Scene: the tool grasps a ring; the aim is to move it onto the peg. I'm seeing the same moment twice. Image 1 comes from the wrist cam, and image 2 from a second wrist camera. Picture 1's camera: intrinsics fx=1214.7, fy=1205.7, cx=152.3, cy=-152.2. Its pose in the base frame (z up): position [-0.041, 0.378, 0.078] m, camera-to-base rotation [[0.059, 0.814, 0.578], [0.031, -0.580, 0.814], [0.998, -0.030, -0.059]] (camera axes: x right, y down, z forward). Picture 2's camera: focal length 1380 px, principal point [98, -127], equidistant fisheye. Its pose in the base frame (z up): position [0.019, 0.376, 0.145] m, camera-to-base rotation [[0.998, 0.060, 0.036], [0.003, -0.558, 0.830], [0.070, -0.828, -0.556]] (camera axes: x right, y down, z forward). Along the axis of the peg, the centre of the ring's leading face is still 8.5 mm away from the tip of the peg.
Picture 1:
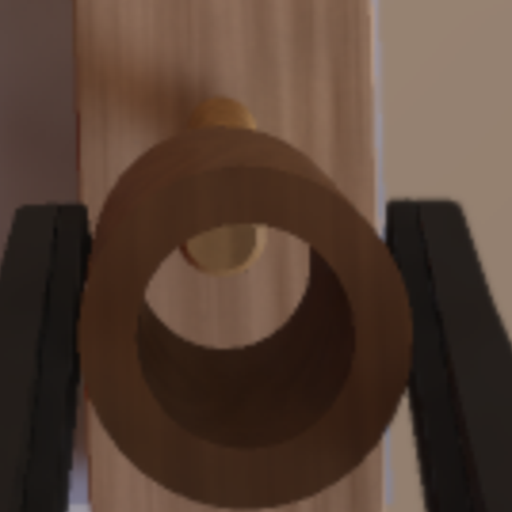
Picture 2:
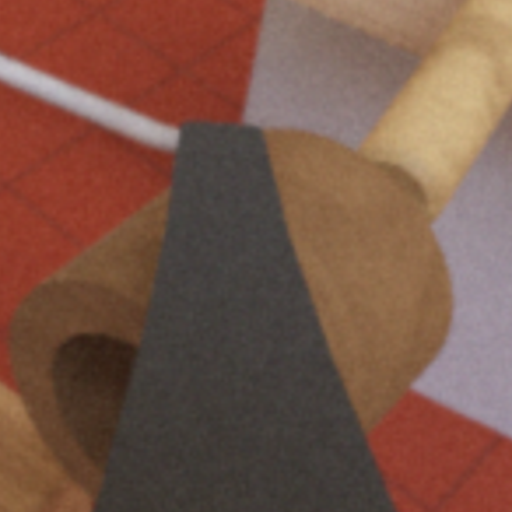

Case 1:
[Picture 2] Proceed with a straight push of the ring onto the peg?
Not yet. Tilt the ring's tail end 8 degrees to the right and 2 degrees further from the camera, pivoting on its leading end. Then push it straight on.
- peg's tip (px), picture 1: [220, 235]
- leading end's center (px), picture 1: [223, 259]
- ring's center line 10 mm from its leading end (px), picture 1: [233, 294]
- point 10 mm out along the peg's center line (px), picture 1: [220, 282]
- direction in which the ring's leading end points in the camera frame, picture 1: [-0.01, 0.10, 0.99]
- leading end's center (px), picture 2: [322, 259]
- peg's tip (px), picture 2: [390, 194]
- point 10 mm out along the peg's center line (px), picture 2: [326, 284]
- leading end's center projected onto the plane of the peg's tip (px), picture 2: [376, 184]
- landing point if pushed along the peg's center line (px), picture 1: [223, 221]
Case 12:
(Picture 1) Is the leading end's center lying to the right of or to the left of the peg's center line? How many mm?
0 mm
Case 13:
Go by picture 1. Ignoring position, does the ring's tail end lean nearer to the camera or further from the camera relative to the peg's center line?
nearer
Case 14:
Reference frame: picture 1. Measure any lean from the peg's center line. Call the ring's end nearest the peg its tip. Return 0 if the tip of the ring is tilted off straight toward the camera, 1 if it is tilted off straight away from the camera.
1
